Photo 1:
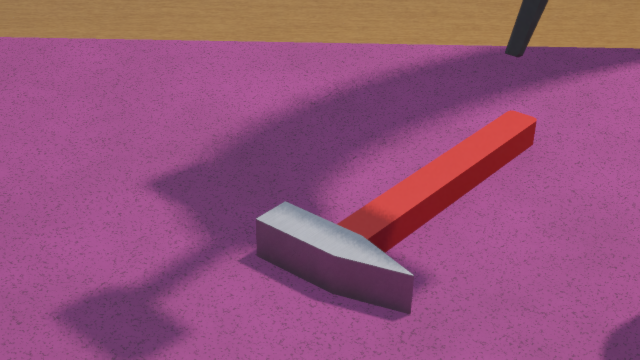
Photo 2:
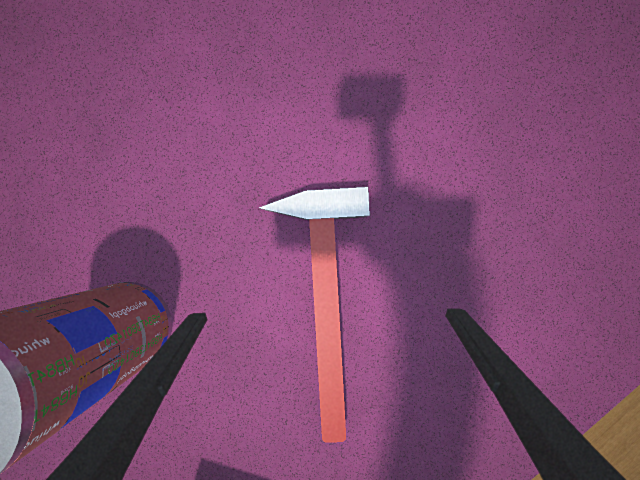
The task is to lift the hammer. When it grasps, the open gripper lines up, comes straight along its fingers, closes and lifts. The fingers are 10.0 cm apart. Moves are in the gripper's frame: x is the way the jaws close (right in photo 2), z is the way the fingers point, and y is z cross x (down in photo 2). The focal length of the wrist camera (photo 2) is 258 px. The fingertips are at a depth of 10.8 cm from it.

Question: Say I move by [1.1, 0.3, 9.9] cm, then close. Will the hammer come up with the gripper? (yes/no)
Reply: no
